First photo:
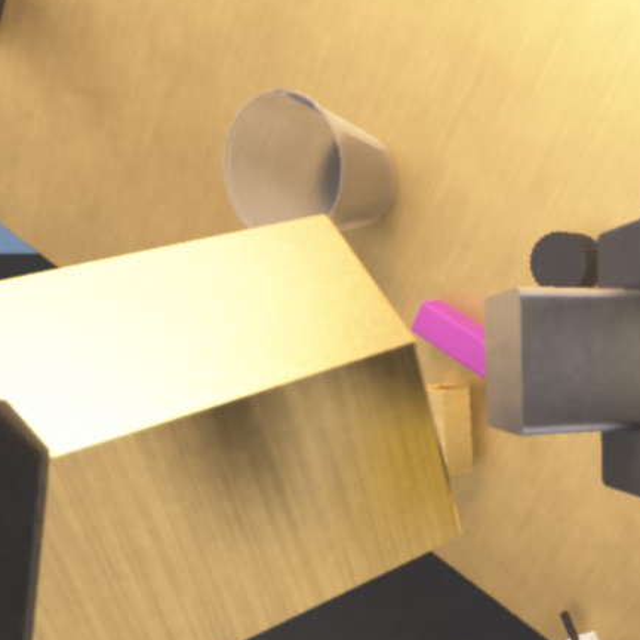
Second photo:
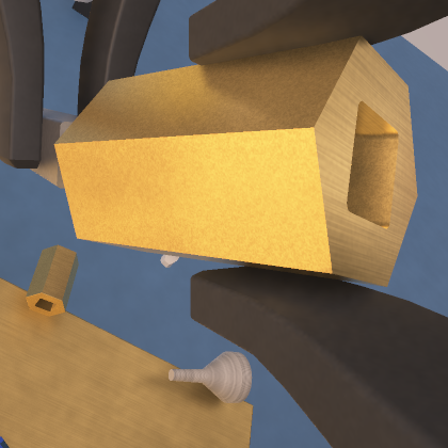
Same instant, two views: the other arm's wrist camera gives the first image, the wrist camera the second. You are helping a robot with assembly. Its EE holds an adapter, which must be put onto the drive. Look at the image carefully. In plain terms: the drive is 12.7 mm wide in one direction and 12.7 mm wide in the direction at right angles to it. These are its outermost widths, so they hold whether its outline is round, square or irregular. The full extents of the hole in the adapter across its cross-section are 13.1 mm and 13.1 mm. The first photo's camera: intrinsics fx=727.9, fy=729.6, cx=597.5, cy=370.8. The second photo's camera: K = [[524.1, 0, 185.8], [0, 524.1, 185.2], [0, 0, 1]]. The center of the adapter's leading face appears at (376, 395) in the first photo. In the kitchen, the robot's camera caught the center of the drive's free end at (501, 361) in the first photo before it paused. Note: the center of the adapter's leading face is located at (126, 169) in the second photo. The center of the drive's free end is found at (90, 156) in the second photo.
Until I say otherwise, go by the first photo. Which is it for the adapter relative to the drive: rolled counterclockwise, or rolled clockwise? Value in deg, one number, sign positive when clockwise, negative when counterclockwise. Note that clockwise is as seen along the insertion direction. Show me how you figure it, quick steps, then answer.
Across its leading end, its midline runs from (330, 225) to (414, 538)
Matched to the drive, that would run from (318, 228) to (429, 550)
So it's rolled about 15° clockwise
Final answer: 15

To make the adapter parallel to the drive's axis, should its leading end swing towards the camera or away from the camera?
Towards

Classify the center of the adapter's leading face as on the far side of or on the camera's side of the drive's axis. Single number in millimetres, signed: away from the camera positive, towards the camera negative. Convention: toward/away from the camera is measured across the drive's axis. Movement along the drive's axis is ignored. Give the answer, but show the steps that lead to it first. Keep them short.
The first photo: leading end at (376, 395), drive at (501, 361)
The second photo: leading end at (126, 169), drive at (90, 156)
Let g be the gap along the axis, d the offset away from the first photo's camera, and s the offset downward in the first photo
s ≈ 2.7 mm
In the first photo it looks 10.9 mm out along the axis: 0.97 g + 0.26 d - 0.01 s = 10.9
In the second photo it looks -0.2 mm across the axis (down is positive): 0.94 d - 0.34 s = -0.2
Solving: g = 11.1 mm, d = 0.8 mm
Final answer: 0.8

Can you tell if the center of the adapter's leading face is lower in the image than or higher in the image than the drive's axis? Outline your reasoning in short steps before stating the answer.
Leading end at (376, 395), drive at (501, 361)
Gap along the axis ≈ 11.1 mm
Pushed straight on, it lands at (500, 391)
Its miss has a component of 29.1 px down in the image
Scale that way ≈ 10.83 px/mm
Offset = 29.1 / 10.83 = 2.7 mm
Final answer: Lower
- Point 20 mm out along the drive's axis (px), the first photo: (262, 366)
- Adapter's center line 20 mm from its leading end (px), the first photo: (115, 486)
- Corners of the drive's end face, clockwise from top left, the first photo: (483, 298), (520, 285), (523, 437), (486, 425)
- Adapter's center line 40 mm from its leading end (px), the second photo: (334, 168)
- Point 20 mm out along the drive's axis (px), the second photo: (134, 173)
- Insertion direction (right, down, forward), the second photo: [-0.51, -0.19, 0.84]
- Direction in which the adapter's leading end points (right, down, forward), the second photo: [-0.74, -0.02, 0.67]
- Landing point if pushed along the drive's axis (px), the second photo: (103, 160)

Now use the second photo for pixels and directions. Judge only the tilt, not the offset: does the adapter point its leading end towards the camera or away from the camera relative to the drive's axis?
Towards
